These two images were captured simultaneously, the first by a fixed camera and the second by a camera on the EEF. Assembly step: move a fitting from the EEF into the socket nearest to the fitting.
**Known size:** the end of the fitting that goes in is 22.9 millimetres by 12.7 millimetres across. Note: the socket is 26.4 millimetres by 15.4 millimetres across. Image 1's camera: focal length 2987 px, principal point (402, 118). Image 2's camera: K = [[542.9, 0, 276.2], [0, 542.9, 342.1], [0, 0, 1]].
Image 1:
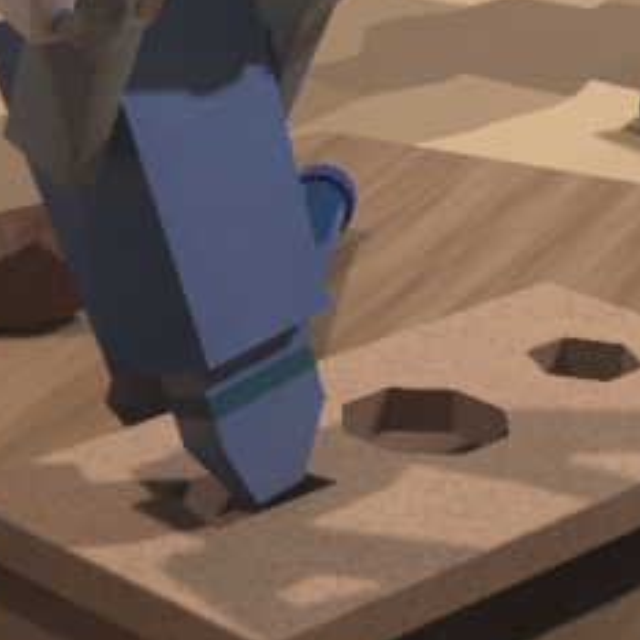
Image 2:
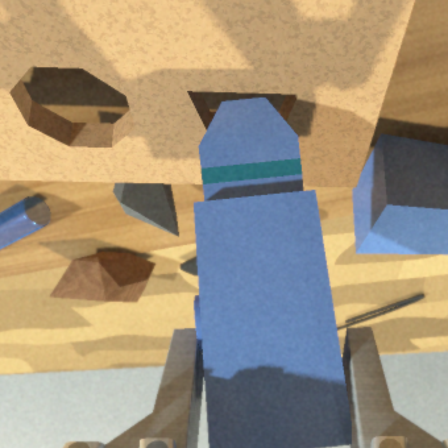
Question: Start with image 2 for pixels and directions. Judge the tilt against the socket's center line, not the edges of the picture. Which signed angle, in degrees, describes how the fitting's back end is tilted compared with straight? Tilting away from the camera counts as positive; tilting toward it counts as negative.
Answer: +20.2°
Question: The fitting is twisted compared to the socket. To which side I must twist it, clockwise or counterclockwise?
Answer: Clockwise
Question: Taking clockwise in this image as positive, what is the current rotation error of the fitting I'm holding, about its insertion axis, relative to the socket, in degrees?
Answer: -2.5°
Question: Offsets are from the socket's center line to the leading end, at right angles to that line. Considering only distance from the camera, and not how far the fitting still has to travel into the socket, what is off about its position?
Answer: It is too close to the camera
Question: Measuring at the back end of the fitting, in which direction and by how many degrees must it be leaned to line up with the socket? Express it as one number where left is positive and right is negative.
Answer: +7.1°
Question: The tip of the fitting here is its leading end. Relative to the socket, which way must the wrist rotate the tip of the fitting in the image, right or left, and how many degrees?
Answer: Right, 7.1 degrees
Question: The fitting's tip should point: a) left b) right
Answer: b
